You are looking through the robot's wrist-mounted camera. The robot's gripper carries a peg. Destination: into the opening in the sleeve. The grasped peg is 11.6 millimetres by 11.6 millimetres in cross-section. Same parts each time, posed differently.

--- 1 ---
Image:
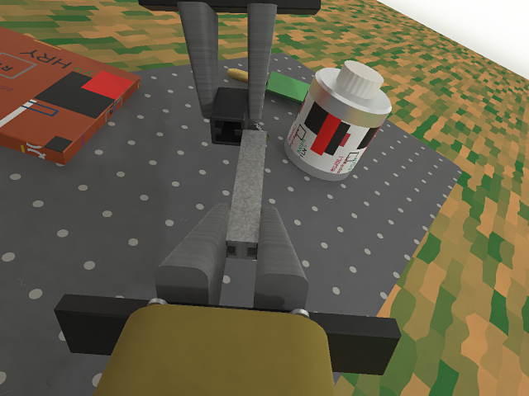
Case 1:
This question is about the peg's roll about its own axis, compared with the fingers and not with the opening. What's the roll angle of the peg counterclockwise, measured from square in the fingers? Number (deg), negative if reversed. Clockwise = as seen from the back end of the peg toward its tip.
0
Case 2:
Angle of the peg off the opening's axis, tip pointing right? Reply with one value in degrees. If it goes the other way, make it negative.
0
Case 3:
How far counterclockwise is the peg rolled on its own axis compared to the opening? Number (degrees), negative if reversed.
0
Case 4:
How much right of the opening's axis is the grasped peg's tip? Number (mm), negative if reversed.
13.9
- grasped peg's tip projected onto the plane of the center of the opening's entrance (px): (255, 134)

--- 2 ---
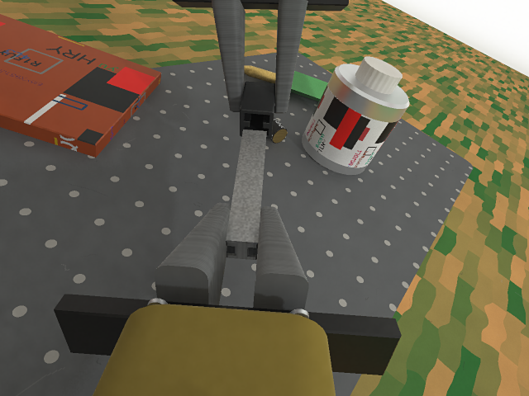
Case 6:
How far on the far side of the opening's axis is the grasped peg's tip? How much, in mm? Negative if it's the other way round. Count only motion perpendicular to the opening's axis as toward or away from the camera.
0.0
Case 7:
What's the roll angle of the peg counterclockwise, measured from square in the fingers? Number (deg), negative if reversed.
0
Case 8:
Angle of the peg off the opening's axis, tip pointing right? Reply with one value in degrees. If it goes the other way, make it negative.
0
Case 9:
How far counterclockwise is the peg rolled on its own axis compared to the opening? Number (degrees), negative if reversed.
0
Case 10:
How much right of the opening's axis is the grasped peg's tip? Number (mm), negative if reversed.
0.0
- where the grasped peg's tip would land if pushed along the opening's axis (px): (256, 125)
